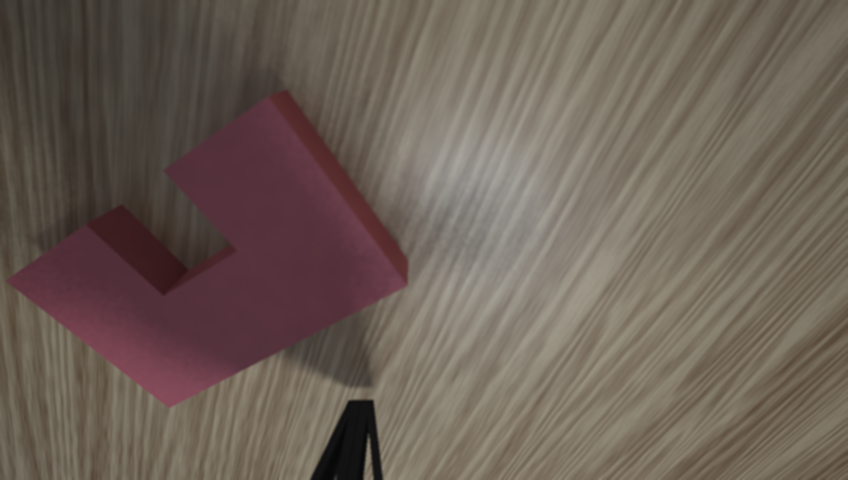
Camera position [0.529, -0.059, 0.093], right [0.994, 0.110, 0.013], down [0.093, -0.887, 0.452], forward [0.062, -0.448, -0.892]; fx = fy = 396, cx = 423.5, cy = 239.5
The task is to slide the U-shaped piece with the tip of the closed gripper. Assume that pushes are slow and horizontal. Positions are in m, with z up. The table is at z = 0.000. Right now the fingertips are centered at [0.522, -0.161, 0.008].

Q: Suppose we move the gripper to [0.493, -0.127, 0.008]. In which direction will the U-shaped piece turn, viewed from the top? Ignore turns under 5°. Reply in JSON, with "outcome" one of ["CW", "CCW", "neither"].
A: {"outcome": "neither"}

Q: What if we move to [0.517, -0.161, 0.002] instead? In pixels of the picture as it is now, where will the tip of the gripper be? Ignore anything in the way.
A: [349, 390]
